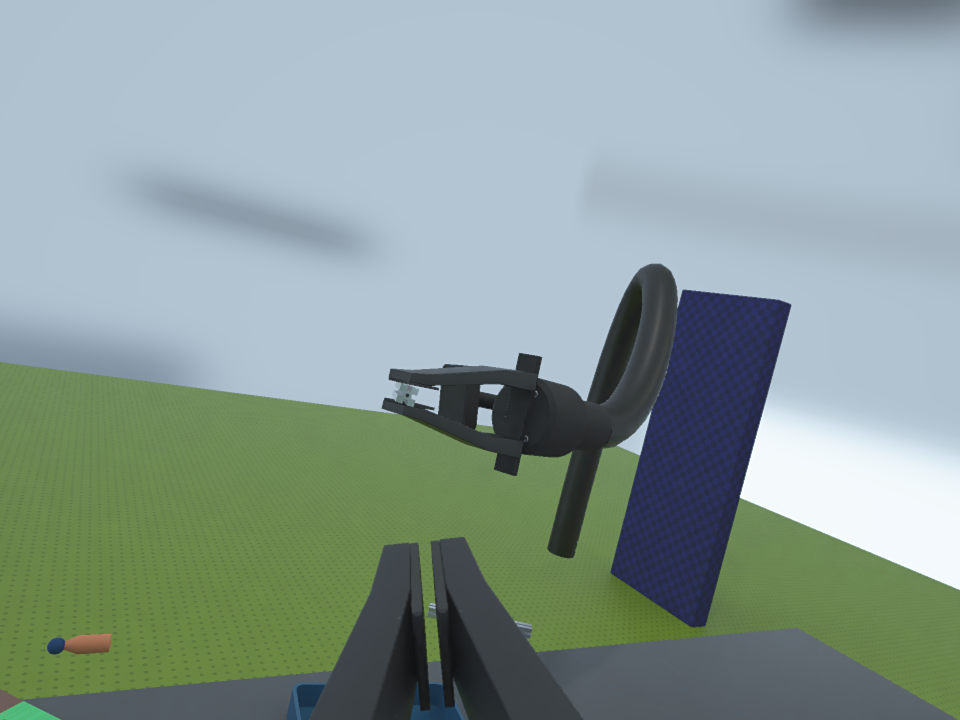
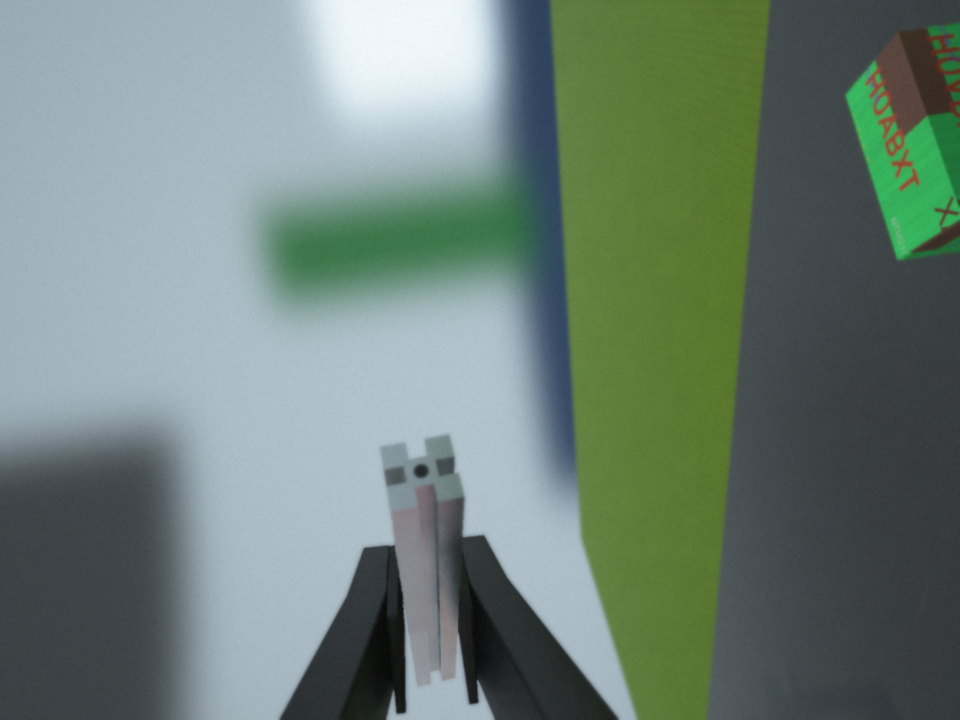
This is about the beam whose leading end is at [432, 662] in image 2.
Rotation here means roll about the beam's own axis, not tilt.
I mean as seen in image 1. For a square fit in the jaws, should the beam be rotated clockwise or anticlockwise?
anticlockwise
